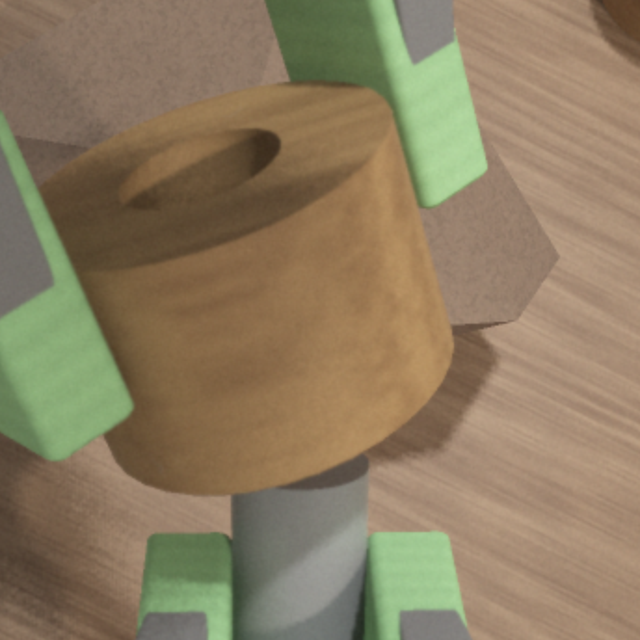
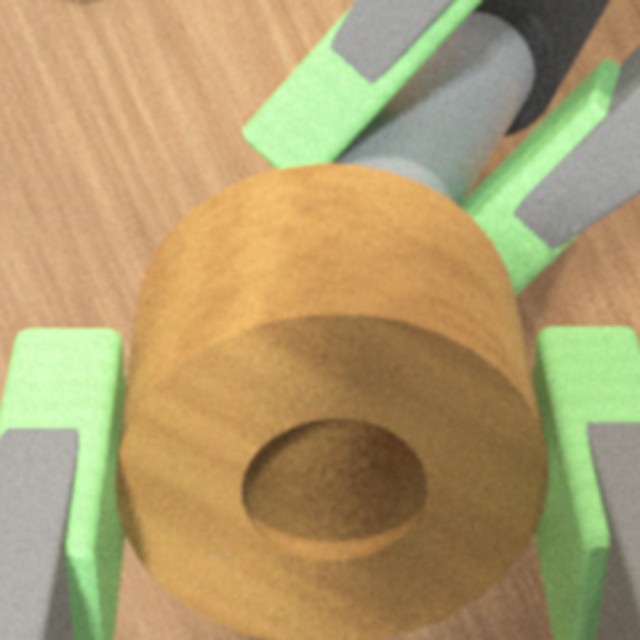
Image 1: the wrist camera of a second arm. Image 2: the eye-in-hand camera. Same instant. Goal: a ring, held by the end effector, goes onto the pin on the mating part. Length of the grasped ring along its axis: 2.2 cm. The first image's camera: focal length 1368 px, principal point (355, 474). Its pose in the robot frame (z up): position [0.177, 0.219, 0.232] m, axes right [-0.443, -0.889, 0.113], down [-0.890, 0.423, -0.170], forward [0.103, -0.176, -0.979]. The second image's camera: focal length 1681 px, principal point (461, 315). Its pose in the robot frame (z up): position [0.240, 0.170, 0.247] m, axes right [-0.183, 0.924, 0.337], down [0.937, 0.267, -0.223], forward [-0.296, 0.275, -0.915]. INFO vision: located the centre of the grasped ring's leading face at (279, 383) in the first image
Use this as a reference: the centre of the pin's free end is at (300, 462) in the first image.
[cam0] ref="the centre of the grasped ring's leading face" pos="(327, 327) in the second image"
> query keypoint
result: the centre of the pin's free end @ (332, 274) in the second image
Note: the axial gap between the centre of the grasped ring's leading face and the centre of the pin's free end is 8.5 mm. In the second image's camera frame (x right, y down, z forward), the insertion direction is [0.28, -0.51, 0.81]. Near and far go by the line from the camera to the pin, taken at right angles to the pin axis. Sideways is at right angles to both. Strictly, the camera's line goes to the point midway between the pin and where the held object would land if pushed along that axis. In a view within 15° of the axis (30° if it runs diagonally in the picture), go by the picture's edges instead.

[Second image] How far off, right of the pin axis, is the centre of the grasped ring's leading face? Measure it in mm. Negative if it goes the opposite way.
2.3
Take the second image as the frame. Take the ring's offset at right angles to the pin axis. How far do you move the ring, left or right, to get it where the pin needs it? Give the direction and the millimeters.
2.3 mm left
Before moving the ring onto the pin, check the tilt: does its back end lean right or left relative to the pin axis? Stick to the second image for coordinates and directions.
Right
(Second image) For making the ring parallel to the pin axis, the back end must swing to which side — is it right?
No
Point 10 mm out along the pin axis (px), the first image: (301, 362)
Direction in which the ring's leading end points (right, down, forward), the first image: [0.27, 0.78, 0.56]
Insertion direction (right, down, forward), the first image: [-0.03, 0.92, 0.38]
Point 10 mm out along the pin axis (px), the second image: (292, 331)
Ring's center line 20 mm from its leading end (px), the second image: (334, 475)
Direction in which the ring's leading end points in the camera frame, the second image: [-0.09, -0.57, 0.82]
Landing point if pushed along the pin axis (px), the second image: (360, 279)
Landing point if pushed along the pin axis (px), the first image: (278, 469)
